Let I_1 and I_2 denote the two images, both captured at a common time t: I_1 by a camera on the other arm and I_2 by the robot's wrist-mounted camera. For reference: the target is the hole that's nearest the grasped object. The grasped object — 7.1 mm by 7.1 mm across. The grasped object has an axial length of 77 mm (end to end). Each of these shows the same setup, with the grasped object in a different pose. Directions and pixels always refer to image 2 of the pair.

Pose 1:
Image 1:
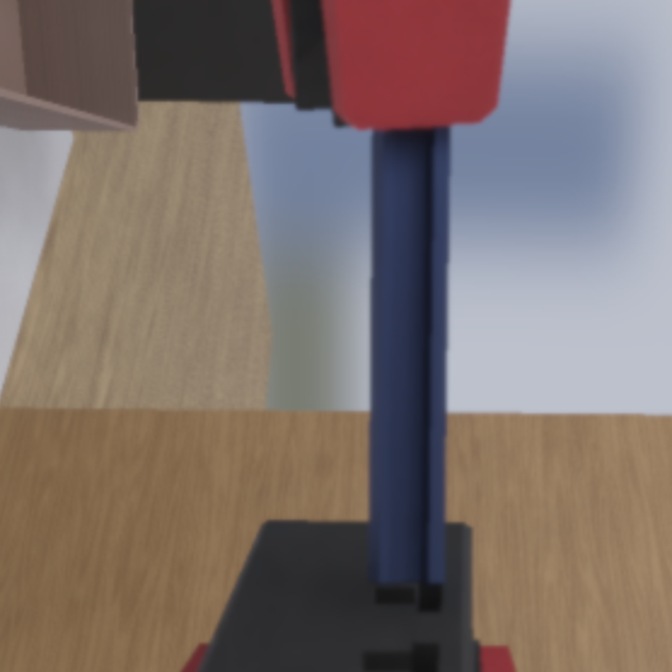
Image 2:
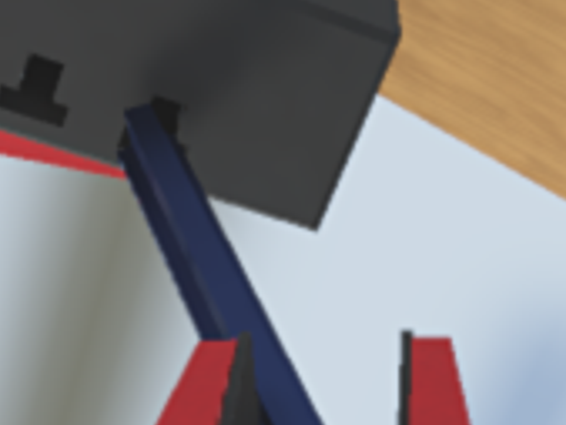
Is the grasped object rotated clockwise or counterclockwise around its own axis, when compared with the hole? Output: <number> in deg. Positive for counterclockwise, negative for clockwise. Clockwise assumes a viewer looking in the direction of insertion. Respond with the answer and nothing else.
+29

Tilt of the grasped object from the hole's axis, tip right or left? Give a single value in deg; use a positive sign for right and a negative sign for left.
-21

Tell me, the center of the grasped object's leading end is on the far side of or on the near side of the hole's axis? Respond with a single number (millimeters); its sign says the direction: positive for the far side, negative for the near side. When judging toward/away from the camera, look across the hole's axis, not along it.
-0.7

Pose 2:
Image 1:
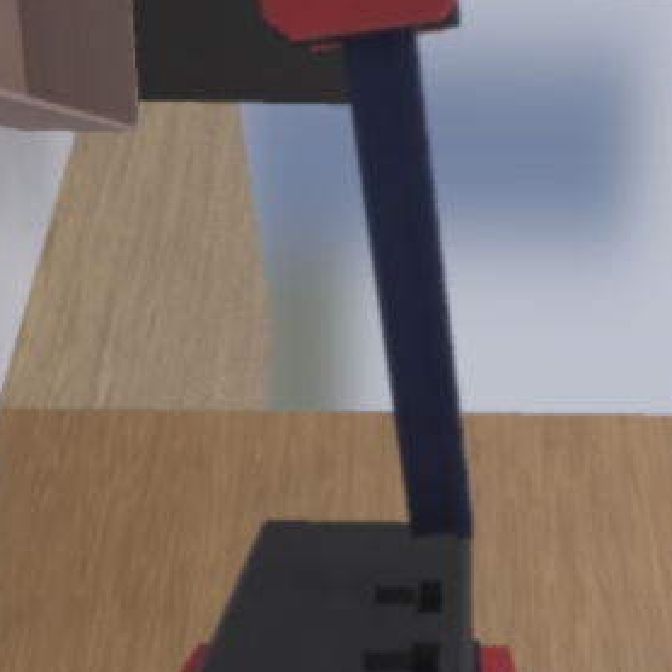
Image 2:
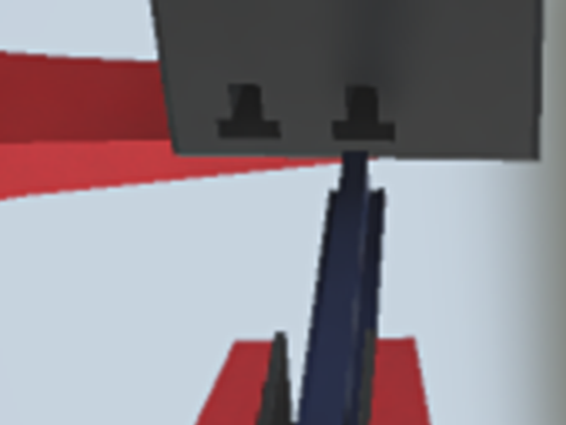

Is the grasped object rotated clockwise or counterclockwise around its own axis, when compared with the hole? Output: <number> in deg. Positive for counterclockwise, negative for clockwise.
0

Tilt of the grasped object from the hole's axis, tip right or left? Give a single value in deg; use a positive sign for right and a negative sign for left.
-2

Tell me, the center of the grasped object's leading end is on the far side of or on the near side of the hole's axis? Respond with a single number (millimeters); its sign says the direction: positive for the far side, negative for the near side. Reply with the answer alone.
+4.0
